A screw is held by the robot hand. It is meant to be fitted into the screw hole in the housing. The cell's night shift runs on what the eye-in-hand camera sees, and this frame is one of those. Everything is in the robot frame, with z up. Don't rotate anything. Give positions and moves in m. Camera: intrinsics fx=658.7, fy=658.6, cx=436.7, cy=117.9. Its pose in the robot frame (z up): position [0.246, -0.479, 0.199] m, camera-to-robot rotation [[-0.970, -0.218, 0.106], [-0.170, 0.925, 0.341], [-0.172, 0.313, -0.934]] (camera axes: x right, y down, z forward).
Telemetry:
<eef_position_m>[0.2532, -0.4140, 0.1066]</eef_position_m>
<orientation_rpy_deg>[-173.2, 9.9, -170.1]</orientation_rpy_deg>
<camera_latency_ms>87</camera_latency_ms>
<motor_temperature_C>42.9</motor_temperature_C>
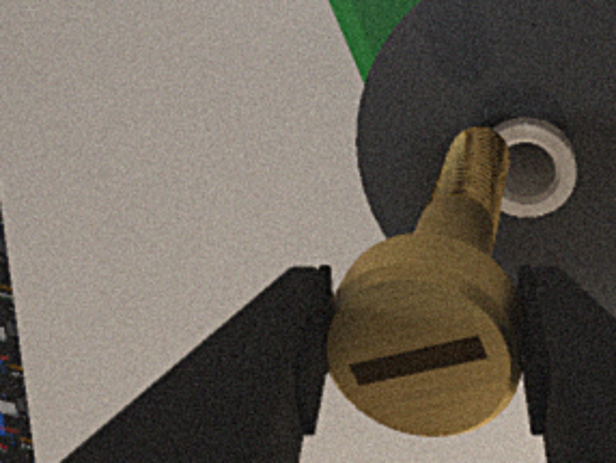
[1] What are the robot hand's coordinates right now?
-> [0.2532, -0.4140, 0.1066]
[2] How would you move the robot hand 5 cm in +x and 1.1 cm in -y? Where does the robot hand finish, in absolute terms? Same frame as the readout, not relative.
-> [0.3032, -0.4250, 0.1066]
